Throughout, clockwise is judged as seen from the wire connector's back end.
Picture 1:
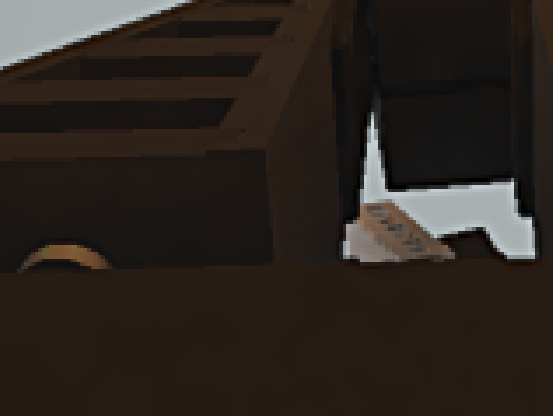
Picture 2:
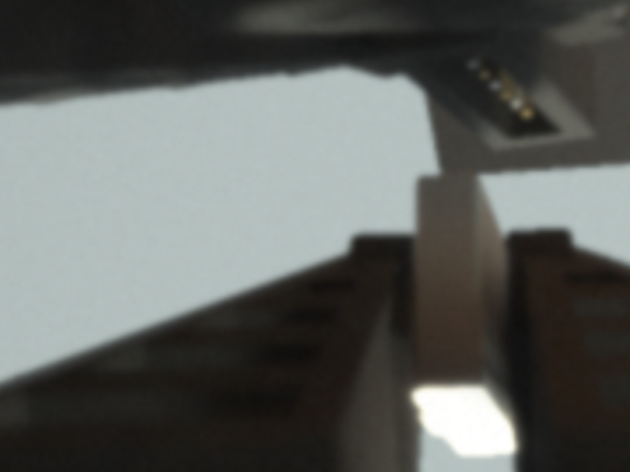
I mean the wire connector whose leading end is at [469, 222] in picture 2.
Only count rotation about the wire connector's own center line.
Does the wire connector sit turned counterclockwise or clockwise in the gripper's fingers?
counterclockwise
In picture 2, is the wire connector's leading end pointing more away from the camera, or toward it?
away
